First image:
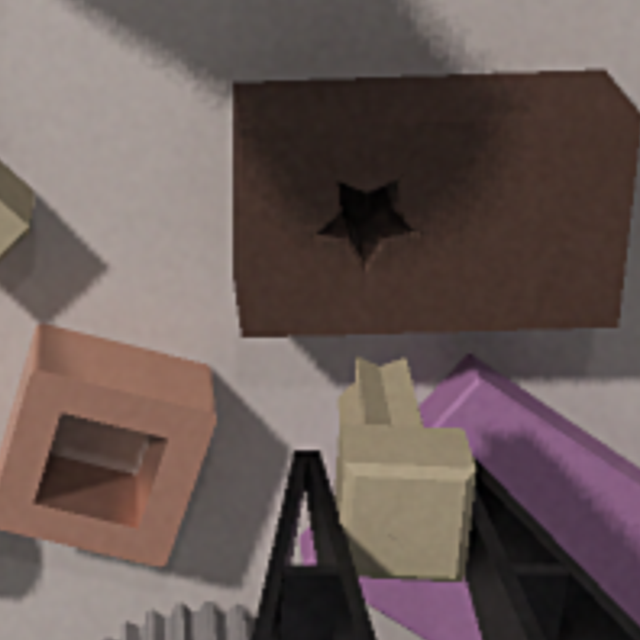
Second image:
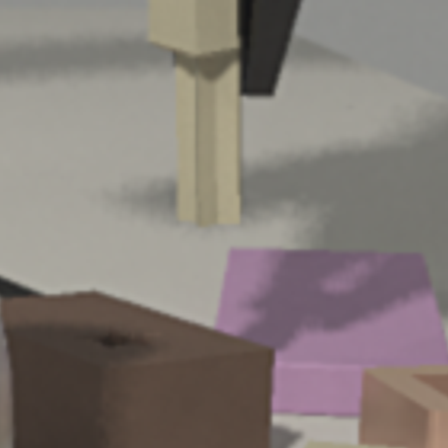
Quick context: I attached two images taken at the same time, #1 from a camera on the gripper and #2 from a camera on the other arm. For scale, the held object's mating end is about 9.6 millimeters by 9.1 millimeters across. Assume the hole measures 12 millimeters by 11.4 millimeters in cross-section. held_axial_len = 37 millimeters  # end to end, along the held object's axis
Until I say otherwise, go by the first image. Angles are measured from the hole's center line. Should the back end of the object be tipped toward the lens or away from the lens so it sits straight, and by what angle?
Away from the lens, 7°
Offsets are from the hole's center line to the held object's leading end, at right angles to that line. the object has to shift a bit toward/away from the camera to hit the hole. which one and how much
toward, 14.2 mm
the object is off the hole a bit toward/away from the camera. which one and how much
away, 14.2 mm
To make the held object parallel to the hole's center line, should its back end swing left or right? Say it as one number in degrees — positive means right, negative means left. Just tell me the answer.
1
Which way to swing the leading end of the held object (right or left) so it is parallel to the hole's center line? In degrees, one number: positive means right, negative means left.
-1
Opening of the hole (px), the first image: [367, 220]
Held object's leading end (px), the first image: [378, 388]
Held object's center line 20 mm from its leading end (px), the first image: [391, 456]
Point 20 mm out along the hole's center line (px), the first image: [389, 287]
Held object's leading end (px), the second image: [212, 219]
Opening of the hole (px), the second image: [121, 338]
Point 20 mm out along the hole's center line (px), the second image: [126, 203]
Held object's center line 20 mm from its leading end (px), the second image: [211, 85]
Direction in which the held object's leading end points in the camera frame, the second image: [0.08, 0.93, 0.37]
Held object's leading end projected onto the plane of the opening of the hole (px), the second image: [207, 329]
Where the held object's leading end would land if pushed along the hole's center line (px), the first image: [361, 327]
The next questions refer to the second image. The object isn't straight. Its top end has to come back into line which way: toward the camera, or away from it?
away
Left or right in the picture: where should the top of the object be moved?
Right
